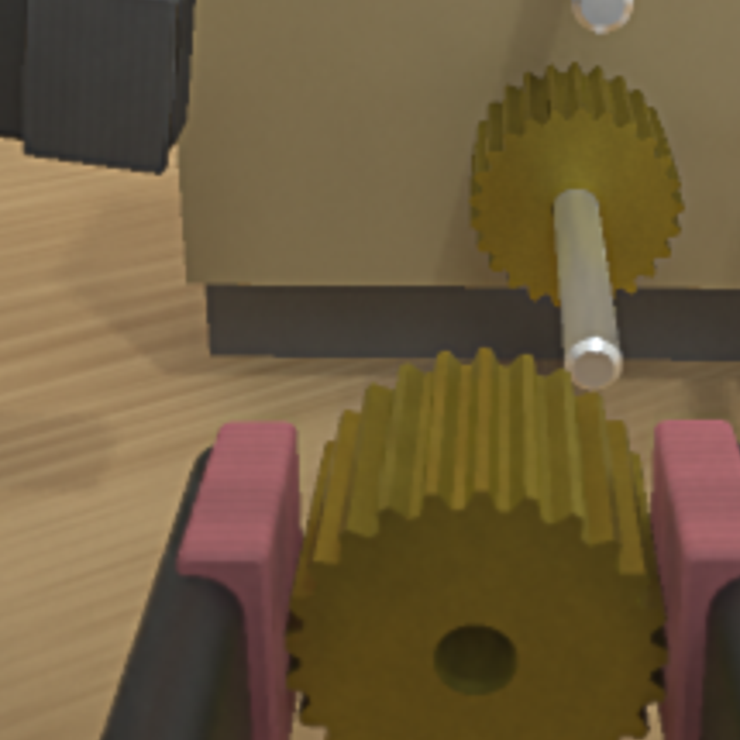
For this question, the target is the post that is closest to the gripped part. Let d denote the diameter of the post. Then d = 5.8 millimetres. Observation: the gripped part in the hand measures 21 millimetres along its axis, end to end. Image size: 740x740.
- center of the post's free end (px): [593, 368]
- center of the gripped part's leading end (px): [480, 495]
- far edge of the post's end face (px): [594, 387]
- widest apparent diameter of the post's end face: 41 px
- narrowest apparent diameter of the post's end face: 37 px
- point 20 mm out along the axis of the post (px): [606, 479]
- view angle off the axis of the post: 29°
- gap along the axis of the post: 25 mm
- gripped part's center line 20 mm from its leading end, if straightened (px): [474, 655]
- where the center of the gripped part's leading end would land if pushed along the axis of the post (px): [485, 357]
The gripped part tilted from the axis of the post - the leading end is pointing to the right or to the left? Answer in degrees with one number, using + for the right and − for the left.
0
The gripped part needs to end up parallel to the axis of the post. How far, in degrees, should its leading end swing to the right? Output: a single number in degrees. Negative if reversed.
0
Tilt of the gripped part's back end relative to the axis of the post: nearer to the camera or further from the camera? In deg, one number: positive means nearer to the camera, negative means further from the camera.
0
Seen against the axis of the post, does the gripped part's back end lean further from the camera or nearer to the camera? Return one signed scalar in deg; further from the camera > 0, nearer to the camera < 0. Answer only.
0
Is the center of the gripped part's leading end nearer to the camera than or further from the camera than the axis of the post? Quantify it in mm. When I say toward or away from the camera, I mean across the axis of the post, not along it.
nearer, 2 mm
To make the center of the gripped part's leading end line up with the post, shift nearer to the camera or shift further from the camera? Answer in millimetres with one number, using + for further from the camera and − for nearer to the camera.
2
